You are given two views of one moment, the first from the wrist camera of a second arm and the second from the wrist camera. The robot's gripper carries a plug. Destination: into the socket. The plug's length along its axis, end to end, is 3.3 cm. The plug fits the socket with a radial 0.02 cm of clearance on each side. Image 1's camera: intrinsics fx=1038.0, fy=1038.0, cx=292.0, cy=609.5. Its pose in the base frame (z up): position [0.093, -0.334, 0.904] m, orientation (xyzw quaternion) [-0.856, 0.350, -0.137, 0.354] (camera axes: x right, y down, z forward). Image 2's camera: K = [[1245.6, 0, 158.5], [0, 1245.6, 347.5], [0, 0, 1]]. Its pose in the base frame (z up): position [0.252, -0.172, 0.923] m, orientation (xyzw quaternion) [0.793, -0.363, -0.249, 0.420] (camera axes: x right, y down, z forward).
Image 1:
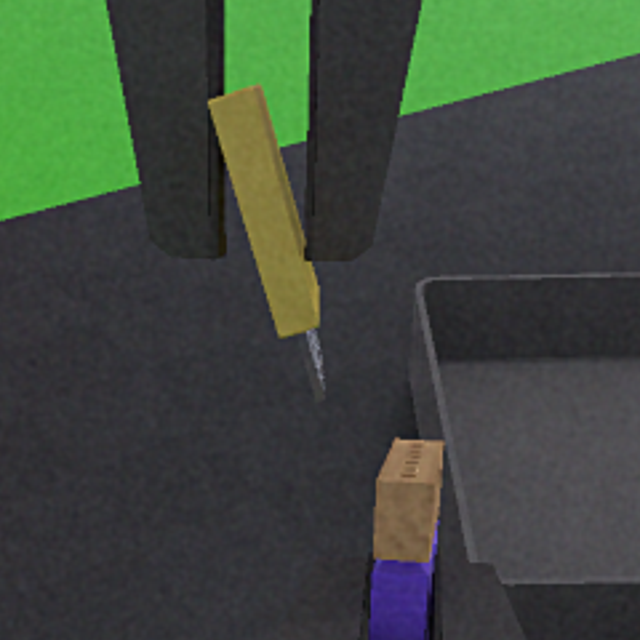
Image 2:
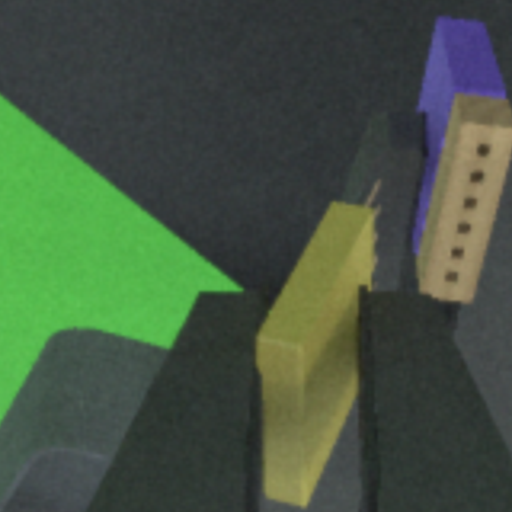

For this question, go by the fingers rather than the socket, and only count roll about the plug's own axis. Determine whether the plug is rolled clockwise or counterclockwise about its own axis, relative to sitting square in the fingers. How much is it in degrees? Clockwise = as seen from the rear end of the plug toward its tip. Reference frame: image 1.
Counterclockwise, 1°
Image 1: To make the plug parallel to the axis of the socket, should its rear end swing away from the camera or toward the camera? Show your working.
If it were straight, the plug would be seen about 82° from end-on
It's seen about 75° from end-on
Its rear end leans 82 - 75 = 7° toward the camera, so its tip points away from the camera
So: Away
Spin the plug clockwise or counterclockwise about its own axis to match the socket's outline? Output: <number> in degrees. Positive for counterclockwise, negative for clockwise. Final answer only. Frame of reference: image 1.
-8
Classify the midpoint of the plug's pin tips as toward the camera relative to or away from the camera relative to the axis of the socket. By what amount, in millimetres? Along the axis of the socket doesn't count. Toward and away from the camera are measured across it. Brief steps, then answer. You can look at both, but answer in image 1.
Image 1: tip at [320, 379], socket at [413, 459]
Image 2: tip at [373, 244], socket at [467, 216]
Let g be the gap along the axis, d the offset away from image 1's camera, and s the offset to the right in image 1
s ≈ -11.7 mm
In image 1 it looks 9.1 mm out along the axis: 0.98 g + 0.21 d + 0.01 s = 9.1
In image 2 it looks 0.8 mm out along the axis: 0.47 g - 0.85 d + 0.25 s = 0.8
Solving: g = 9.2 mm, d = 0.7 mm
So: Away, 0.7 mm
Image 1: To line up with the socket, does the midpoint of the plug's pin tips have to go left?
No
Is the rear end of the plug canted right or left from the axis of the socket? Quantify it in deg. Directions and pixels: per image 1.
Left, 17°
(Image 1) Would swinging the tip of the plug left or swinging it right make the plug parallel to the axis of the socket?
Left
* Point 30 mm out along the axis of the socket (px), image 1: [429, 196]
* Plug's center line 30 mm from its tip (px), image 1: [243, 116]
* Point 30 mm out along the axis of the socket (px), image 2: [494, 351]
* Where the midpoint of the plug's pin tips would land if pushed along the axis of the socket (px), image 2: [370, 208]
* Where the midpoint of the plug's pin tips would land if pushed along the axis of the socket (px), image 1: [318, 454]
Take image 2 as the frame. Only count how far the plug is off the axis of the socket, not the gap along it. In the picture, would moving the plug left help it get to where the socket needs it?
No
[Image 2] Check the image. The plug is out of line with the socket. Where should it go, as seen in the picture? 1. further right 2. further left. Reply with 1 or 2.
1
